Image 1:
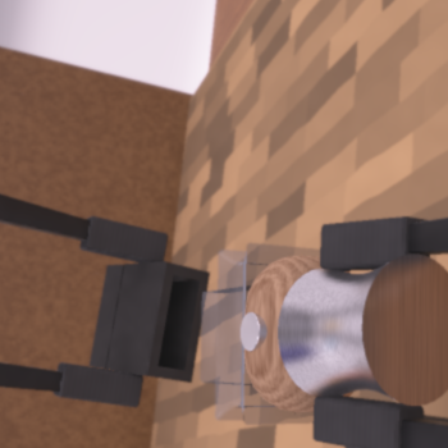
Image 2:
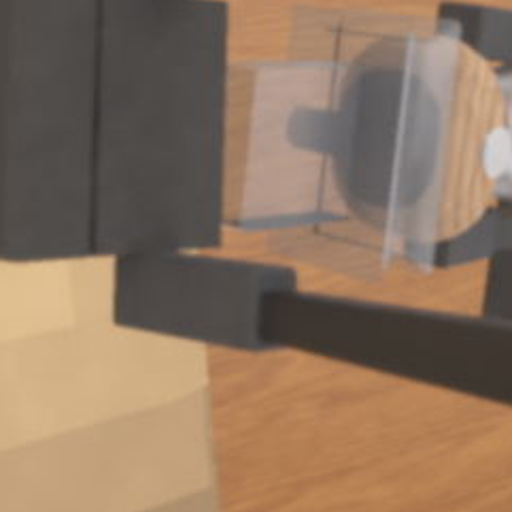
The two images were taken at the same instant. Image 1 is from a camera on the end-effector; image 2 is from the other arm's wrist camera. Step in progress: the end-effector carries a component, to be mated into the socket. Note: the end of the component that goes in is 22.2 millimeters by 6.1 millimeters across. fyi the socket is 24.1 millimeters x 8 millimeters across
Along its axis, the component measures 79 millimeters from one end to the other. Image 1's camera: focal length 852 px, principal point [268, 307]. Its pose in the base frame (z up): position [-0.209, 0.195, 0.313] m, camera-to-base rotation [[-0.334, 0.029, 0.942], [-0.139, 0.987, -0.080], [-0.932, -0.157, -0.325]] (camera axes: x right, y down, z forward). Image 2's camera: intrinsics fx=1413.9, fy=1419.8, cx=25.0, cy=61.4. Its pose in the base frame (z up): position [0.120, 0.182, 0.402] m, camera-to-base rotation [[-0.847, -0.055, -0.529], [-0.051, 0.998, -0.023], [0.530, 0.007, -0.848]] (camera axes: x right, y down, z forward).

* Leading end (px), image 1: [211, 337]
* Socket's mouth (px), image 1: [179, 322]
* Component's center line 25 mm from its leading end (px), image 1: [261, 335]
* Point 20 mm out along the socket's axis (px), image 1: [219, 325]
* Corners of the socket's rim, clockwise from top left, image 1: [173, 274], [199, 280], [184, 370], [157, 366]
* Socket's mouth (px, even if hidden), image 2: [181, 122]
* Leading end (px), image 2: [231, 146]
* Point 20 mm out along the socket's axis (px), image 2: [268, 125]
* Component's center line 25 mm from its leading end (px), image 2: [341, 140]
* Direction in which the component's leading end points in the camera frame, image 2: [-0.74, -0.01, -0.67]
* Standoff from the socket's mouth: 14 mm
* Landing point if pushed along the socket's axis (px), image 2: [167, 145]
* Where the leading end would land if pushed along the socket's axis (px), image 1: [184, 335]

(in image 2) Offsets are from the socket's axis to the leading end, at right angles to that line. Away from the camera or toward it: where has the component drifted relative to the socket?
Away from it

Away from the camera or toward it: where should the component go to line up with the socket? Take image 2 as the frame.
Toward it

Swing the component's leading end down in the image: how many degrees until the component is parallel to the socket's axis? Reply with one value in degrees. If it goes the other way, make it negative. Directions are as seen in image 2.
-3

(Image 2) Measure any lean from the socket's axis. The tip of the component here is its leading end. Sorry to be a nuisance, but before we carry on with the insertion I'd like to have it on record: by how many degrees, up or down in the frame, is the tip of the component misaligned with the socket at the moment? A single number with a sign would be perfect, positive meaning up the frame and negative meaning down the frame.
-3°

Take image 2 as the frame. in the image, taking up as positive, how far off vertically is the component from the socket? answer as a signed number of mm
-3 mm

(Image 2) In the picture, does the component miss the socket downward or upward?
It misses downward in the picture.

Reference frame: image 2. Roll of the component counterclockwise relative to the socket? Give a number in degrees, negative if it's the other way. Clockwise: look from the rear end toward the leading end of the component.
+8
